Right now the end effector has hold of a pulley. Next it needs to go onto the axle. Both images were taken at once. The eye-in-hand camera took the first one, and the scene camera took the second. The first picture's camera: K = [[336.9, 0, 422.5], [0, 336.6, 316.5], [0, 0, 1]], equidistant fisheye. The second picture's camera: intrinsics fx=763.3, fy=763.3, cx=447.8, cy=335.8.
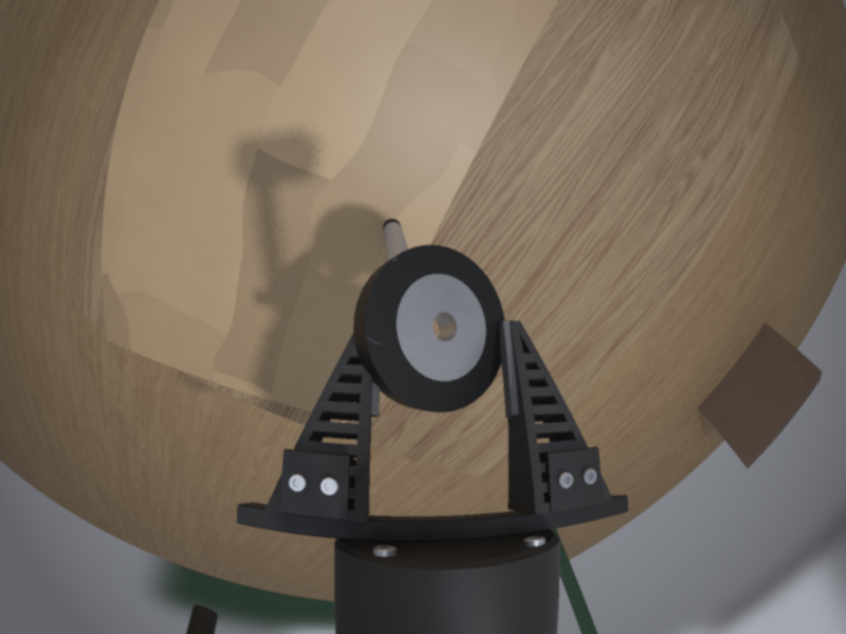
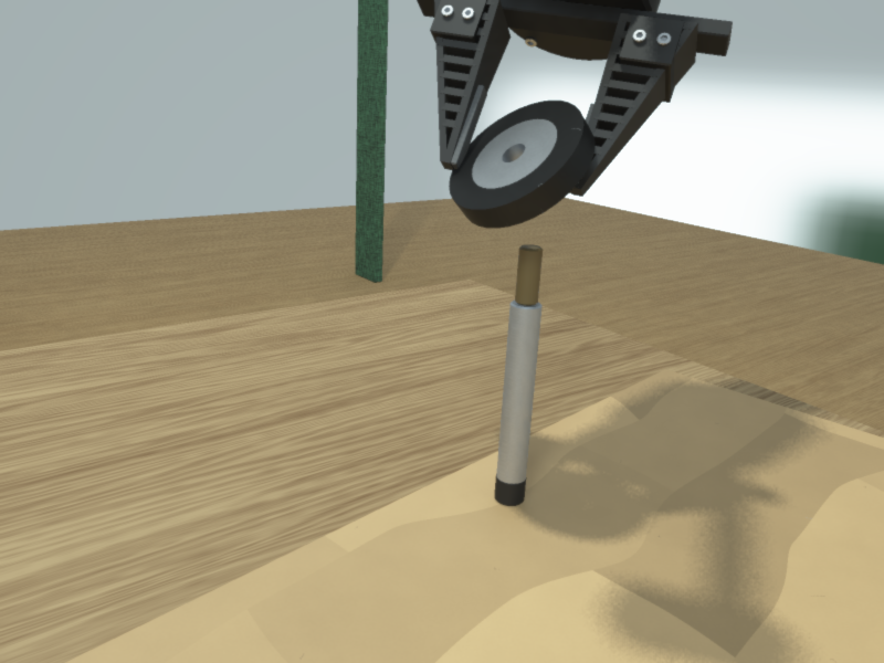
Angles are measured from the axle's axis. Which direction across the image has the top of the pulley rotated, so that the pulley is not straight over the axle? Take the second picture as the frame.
Left

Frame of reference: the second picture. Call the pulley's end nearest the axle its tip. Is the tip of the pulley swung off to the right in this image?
Yes.

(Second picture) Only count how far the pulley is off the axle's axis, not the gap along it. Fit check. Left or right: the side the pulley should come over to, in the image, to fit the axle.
Right

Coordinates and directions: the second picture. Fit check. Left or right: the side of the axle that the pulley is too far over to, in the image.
Left

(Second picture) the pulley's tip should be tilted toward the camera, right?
yes
